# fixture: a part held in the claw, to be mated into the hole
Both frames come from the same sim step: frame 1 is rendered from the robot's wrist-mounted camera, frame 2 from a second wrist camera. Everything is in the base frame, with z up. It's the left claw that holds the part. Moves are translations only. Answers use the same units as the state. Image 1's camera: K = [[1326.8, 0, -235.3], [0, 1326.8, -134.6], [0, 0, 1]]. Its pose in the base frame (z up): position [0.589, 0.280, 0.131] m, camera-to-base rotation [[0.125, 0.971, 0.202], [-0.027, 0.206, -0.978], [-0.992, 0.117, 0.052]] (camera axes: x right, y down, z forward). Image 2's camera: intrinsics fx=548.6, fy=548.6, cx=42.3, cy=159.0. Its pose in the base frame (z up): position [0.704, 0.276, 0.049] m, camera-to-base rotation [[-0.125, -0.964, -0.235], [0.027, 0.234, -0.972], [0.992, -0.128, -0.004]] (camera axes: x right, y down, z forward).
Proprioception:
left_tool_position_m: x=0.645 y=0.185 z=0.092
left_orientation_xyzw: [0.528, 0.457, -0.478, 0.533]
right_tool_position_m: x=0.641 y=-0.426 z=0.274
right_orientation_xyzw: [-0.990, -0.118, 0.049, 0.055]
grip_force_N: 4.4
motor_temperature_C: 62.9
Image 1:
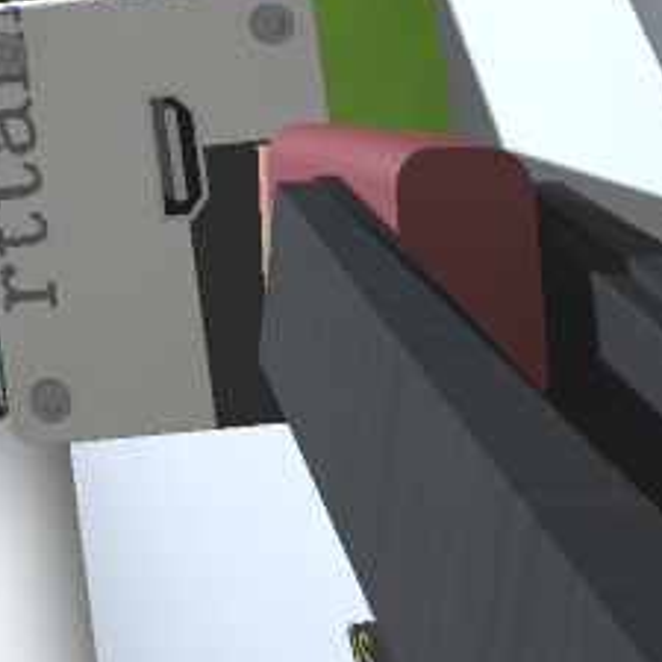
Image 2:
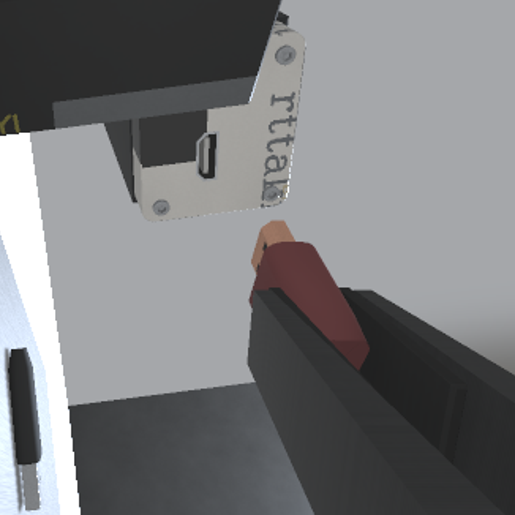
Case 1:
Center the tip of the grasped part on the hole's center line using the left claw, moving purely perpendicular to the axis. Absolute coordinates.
x=0.645 y=0.185 z=0.092

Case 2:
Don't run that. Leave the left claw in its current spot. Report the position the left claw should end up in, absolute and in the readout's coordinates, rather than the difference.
x=0.645 y=0.185 z=0.092
